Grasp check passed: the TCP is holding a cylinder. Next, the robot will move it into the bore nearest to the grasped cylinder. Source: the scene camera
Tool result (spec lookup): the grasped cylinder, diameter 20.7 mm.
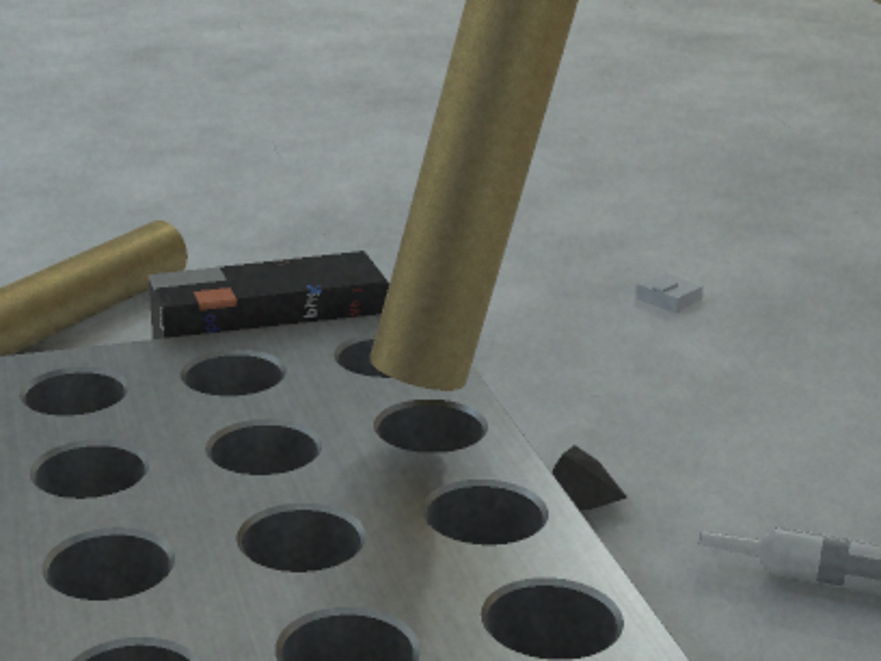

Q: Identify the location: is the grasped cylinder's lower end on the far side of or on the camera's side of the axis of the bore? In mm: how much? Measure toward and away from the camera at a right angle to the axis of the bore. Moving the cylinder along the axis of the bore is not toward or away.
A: Camera's side, 0.8 mm

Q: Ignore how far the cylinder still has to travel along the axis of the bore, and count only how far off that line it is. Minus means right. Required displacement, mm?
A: -2.8 mm

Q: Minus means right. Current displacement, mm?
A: 2.8 mm

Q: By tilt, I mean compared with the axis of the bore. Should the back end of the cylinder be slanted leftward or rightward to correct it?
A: It should be slanted leftward.

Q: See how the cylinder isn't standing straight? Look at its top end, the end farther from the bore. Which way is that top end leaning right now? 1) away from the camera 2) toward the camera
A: 1
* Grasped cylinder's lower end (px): (418, 370)
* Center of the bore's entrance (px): (430, 425)
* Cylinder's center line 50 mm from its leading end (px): (483, 136)
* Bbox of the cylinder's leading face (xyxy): [370, 350, 466, 390]
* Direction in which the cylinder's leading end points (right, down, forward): [-0.23, 0.91, 0.34]
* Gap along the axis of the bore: 13.3 mm
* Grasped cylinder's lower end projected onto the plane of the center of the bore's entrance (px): (417, 426)
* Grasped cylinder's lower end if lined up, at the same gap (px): (431, 368)
